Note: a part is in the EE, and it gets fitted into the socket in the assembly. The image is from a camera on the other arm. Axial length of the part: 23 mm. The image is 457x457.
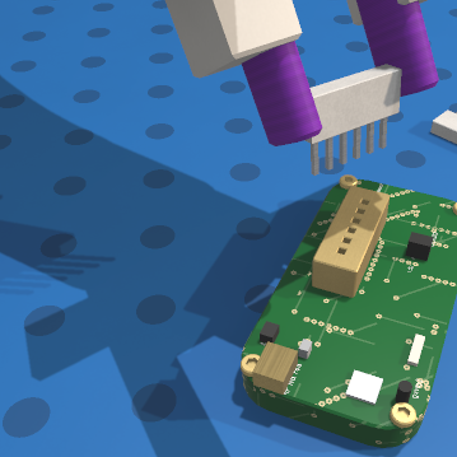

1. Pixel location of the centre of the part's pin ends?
(349, 160)
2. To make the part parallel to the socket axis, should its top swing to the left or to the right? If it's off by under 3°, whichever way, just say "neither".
Right
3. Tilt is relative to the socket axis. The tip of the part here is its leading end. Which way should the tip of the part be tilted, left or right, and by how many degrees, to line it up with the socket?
Left, 4.5 degrees
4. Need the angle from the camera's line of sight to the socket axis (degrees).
49.0
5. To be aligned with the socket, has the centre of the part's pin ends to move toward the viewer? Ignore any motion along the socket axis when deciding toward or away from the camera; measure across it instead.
No
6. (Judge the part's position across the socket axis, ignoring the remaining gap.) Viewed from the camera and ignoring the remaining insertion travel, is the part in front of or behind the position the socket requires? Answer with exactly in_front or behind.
in_front
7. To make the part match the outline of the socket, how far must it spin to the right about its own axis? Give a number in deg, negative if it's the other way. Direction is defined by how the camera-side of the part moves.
32.6
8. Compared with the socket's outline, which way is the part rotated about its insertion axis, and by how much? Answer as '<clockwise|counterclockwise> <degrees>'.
clockwise 32.6
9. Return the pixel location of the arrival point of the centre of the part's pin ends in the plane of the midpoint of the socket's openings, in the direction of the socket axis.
(343, 226)
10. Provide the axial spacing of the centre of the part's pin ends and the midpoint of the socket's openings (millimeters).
25.5
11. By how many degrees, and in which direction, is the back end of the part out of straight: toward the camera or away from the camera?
8.6°, away from the camera
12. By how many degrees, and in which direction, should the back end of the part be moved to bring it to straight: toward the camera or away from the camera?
8.6°, toward the camera
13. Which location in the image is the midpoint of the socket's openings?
(353, 225)
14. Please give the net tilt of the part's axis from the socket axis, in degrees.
9.7
